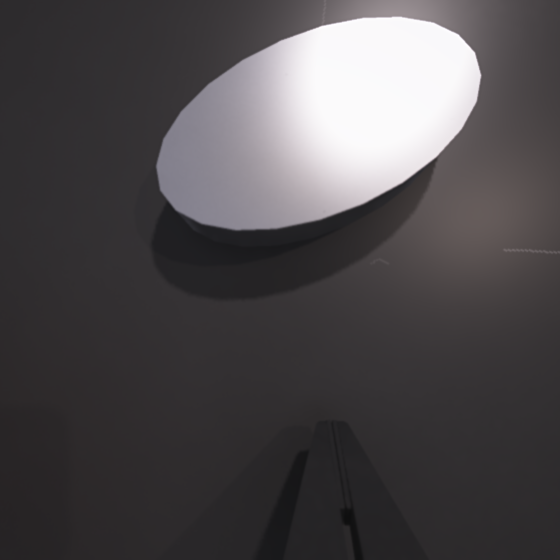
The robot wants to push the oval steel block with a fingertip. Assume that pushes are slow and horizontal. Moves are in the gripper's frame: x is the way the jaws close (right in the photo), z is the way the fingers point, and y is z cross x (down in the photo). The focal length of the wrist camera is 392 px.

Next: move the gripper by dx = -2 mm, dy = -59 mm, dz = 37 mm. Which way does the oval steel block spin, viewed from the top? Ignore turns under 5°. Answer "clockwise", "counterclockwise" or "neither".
neither

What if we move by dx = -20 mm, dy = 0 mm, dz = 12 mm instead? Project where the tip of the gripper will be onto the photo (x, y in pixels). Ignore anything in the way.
[258, 398]
